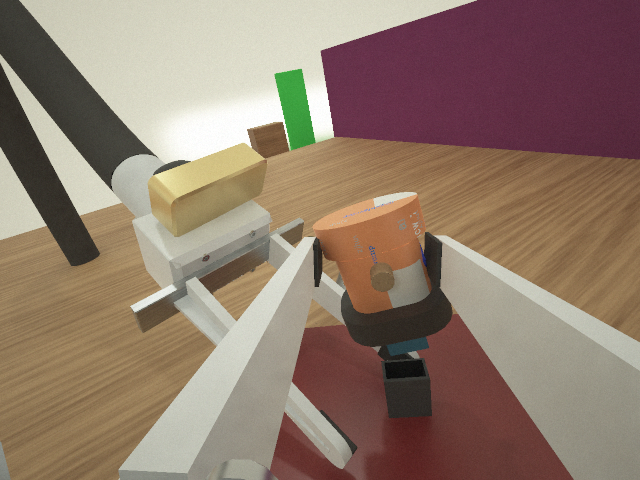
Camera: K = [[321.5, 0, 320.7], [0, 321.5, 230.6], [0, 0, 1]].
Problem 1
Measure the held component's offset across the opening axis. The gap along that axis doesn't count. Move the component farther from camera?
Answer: No
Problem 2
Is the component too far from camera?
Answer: Yes
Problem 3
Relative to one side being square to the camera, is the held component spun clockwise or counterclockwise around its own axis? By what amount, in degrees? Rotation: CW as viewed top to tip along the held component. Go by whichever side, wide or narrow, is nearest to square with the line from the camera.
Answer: clockwise, 5°
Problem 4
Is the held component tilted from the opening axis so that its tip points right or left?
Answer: right
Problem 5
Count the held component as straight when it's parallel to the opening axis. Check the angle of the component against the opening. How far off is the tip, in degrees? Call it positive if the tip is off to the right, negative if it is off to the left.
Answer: +10°
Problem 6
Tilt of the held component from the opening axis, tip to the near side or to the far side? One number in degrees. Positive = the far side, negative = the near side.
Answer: -2
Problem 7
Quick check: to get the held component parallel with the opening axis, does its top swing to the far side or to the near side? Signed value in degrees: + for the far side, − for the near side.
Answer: -2
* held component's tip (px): (408, 345)
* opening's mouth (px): (404, 369)
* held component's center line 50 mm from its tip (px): (378, 256)
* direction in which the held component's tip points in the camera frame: [0.35, 0.87, 0.35]
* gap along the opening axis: 12.1 mm
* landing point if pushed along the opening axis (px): (409, 363)
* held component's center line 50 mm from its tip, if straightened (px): (400, 254)
